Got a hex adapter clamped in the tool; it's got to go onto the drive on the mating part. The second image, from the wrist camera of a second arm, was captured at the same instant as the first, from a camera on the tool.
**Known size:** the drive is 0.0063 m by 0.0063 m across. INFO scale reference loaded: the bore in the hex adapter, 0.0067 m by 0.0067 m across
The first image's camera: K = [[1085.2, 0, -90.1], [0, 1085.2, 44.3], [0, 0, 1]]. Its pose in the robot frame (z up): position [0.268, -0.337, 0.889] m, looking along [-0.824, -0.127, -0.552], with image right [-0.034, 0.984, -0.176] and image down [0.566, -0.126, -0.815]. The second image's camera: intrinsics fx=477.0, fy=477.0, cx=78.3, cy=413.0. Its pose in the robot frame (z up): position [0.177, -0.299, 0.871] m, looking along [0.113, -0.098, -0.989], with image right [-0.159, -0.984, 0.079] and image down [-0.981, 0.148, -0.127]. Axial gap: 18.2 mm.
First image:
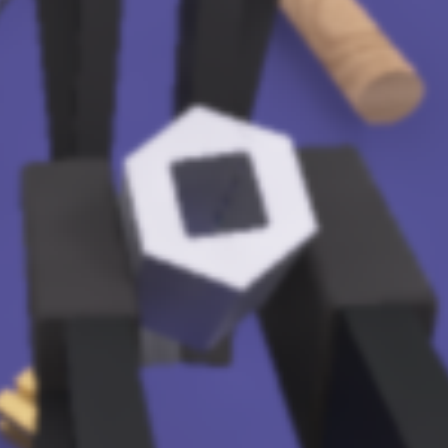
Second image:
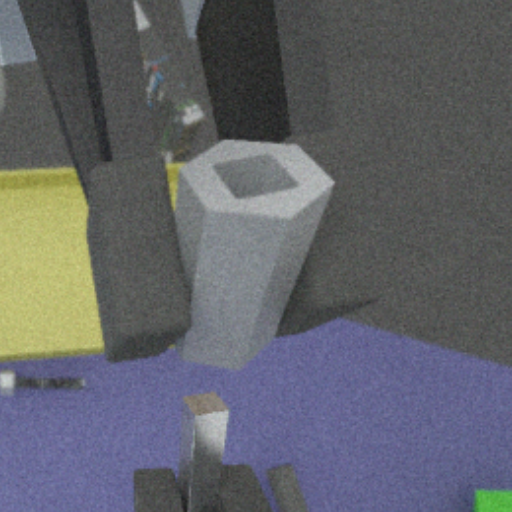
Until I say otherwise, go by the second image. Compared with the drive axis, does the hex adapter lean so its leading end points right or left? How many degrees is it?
5° left
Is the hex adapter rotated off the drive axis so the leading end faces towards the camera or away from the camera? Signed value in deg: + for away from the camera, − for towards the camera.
21
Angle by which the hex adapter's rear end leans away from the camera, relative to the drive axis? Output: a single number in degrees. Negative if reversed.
-21
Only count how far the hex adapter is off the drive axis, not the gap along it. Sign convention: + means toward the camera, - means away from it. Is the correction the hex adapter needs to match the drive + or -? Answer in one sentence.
The correction is -.
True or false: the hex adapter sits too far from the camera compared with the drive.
False
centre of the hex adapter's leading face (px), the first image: [185, 274]
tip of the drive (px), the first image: [148, 337]
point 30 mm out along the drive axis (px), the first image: [174, 393]
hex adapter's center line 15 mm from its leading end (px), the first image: [205, 224]
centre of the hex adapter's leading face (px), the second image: [216, 331]
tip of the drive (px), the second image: [205, 403]
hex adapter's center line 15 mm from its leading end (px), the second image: [238, 239]
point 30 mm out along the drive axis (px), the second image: [222, 227]
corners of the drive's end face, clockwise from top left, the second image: [181, 397], [214, 391], [230, 410], [195, 416]
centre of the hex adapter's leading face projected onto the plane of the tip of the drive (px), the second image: [205, 434]
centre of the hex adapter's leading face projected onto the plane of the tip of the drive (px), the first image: [168, 257]
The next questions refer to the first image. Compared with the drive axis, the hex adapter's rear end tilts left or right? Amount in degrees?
1° right
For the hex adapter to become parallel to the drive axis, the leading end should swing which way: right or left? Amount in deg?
1° right
